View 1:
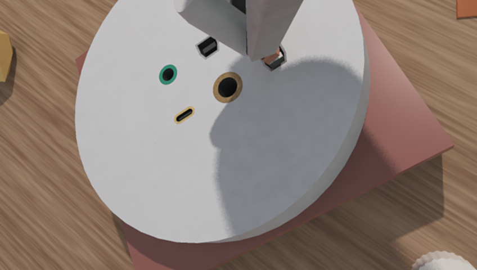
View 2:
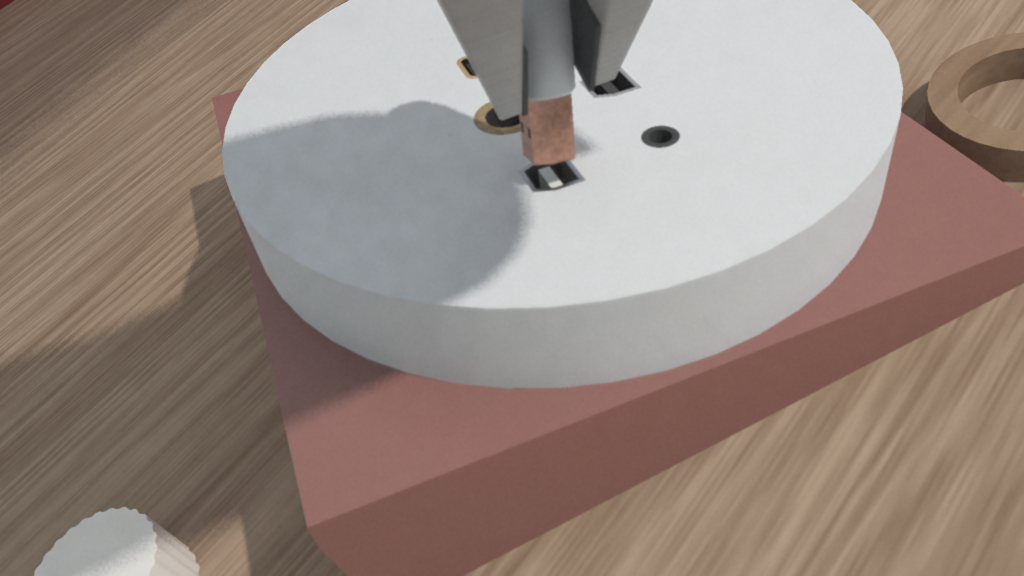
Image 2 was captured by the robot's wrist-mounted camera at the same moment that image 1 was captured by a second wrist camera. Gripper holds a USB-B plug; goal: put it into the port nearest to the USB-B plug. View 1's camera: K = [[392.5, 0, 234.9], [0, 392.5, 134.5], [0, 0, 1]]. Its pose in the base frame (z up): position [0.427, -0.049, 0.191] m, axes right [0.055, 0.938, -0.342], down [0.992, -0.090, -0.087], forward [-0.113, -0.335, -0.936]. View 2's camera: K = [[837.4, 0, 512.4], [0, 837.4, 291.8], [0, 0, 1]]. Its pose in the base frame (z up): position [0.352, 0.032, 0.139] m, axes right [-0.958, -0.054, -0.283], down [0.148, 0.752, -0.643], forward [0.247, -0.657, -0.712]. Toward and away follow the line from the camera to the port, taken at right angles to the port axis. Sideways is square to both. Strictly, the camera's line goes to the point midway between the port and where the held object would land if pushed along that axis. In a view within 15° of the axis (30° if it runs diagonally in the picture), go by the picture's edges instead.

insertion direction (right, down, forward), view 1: [0.41, 0.23, 0.88]
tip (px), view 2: [548, 156]

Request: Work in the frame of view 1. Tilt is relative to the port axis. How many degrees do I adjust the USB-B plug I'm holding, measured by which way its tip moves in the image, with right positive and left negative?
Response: -12°

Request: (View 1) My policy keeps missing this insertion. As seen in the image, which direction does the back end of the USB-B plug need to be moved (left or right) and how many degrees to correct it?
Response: Right, 12 degrees
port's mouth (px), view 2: [550, 173]

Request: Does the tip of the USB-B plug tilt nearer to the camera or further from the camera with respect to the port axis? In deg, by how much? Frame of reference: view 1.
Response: nearer, 8 degrees

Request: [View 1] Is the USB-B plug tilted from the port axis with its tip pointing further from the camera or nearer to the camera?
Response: nearer
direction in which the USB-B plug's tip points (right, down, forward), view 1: [0.62, 0.21, 0.75]
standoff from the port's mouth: 3.7 mm
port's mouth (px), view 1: [273, 57]
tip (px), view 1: [270, 53]
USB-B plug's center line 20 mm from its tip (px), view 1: [239, 32]
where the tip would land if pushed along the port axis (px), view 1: [274, 57]
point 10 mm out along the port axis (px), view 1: [265, 46]
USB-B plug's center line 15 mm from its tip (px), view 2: [540, 72]

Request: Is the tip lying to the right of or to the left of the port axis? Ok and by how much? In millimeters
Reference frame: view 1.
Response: right, 0.1 mm
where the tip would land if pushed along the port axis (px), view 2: [550, 173]
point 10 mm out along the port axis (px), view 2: [544, 126]
